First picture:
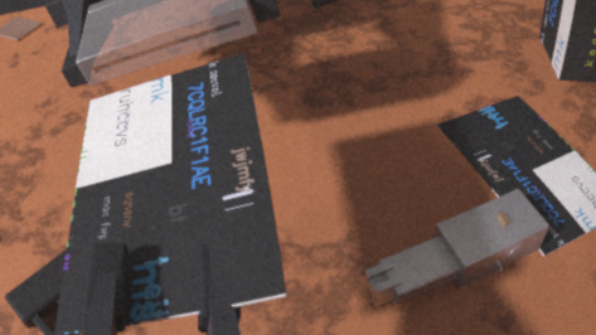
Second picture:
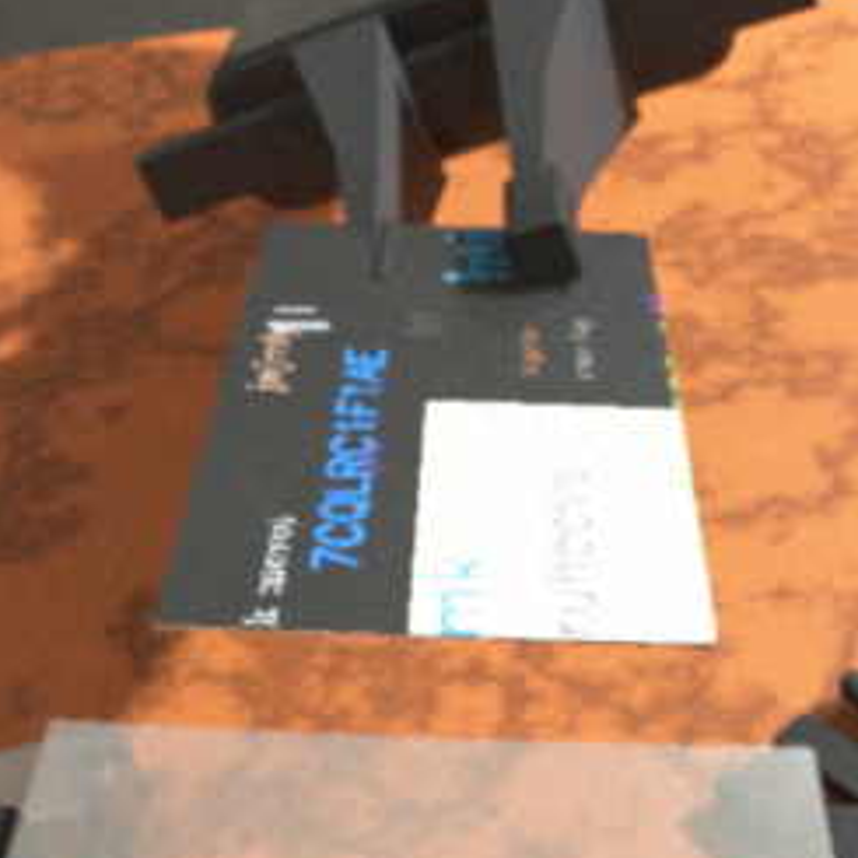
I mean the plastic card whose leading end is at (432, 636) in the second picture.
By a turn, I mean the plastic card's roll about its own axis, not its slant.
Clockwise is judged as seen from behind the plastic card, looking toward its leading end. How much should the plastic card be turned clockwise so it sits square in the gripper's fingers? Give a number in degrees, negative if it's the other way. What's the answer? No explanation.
22
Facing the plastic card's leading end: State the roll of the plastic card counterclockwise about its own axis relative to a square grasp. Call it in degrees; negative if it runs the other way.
-22
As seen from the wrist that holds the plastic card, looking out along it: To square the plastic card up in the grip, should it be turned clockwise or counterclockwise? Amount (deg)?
Clockwise, 22 degrees
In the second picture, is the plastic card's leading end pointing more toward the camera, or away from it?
Toward
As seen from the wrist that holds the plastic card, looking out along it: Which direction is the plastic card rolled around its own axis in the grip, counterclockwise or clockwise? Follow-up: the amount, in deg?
Counterclockwise, 22 degrees
